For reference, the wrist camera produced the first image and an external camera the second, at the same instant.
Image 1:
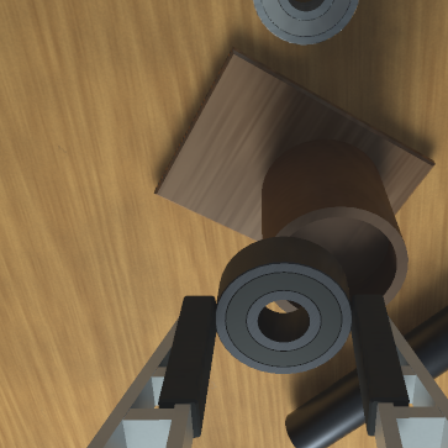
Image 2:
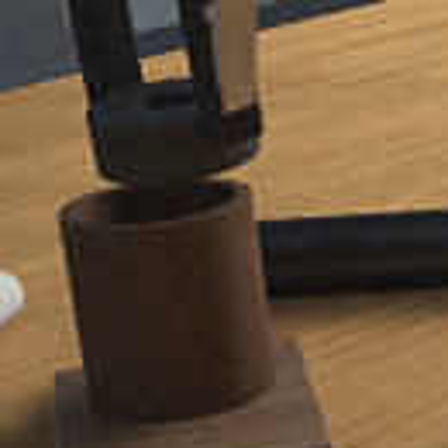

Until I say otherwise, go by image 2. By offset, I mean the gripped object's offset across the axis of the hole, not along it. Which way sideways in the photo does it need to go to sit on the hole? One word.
left
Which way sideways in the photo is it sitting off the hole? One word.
right
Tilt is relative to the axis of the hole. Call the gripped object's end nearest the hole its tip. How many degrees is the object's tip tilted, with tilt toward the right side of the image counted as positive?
3°
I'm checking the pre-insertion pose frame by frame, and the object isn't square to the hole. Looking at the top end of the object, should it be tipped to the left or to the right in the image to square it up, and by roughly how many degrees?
To the right, about 3°
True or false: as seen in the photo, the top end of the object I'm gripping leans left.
True
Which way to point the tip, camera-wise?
Toward the camera.
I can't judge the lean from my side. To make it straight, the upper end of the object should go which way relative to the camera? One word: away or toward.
away
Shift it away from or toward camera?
Away
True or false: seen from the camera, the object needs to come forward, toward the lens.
False
